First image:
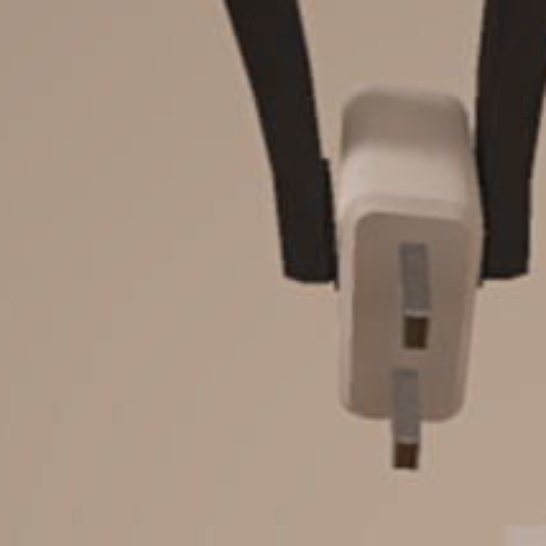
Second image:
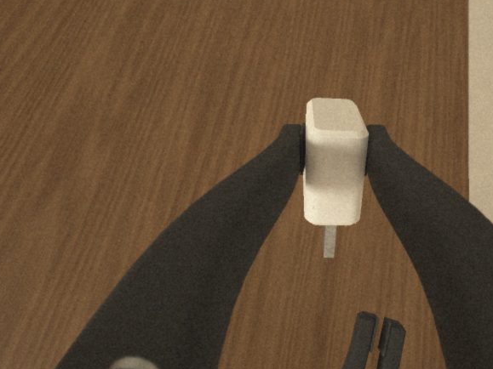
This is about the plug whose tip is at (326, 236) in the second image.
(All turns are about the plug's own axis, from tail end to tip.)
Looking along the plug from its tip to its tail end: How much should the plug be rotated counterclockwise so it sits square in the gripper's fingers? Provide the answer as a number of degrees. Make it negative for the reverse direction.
+5
